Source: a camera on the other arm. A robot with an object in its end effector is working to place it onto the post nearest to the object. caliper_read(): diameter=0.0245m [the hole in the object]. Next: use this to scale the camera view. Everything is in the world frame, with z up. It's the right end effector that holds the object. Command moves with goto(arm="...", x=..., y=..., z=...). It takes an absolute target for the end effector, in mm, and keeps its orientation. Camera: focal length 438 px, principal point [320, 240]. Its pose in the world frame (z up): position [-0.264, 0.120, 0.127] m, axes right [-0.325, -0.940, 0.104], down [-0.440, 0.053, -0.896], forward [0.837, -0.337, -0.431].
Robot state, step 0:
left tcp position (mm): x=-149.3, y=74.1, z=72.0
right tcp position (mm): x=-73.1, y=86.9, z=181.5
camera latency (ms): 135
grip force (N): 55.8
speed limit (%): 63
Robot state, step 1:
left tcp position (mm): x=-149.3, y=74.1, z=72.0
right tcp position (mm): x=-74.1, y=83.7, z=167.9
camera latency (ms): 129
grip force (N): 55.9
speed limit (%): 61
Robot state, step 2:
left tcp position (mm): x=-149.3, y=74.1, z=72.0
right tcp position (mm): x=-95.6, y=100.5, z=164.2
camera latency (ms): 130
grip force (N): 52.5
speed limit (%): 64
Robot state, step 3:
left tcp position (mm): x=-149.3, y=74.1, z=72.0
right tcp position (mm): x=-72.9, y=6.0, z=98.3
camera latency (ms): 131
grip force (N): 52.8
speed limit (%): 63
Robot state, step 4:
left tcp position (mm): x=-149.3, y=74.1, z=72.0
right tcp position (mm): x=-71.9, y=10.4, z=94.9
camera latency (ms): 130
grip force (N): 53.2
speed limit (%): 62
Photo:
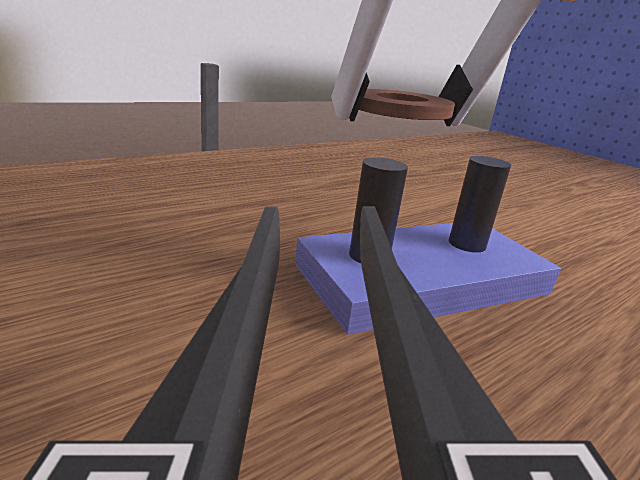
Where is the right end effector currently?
x=-71.9, y=10.4, z=94.9
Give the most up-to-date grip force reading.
53.2 N
